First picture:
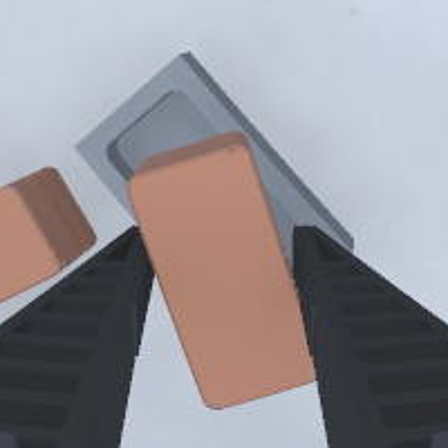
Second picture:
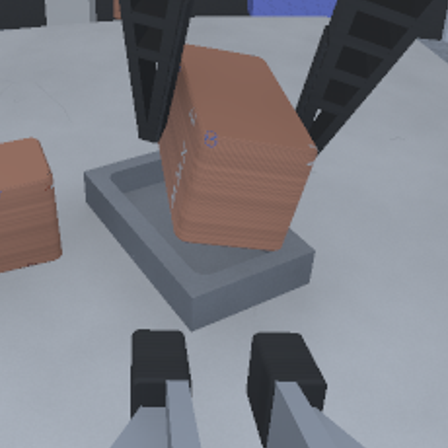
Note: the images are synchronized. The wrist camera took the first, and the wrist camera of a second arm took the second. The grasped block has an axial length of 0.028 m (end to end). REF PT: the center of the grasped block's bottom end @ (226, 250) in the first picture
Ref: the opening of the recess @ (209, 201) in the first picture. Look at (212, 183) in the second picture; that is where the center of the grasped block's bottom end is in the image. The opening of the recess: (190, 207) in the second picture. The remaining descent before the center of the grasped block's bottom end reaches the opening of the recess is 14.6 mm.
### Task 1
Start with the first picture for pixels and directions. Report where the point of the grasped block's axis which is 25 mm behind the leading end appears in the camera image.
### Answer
(226, 280)
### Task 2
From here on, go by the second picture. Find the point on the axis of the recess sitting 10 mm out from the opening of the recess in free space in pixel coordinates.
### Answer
(191, 178)
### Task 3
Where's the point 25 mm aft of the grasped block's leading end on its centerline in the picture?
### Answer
(236, 101)
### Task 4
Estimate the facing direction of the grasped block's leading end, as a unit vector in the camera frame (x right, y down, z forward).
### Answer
[-0.22, 0.73, 0.64]
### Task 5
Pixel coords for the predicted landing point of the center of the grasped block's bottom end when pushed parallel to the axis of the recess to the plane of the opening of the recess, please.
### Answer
(210, 227)
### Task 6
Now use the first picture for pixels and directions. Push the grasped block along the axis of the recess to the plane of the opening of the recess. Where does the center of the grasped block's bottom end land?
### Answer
(236, 234)
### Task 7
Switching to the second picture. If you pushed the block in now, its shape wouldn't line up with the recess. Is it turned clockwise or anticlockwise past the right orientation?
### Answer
It's turned clockwise past it.
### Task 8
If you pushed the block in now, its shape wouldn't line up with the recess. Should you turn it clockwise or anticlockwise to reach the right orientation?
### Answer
Turn it anticlockwise.
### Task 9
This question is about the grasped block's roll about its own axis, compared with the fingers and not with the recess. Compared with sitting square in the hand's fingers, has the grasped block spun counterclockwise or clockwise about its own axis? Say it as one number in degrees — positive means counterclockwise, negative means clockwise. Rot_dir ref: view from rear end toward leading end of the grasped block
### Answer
+18
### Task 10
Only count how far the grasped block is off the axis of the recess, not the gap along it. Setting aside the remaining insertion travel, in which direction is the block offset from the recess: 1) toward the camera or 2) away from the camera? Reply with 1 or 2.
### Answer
1
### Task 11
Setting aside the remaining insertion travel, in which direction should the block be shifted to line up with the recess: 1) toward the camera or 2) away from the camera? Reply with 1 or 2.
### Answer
2
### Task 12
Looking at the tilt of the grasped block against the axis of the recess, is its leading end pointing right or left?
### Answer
Left
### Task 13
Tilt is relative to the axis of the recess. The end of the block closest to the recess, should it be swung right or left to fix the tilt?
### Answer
It should be swung right.
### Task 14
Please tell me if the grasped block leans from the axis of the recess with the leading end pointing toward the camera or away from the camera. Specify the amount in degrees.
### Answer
Toward, 1°
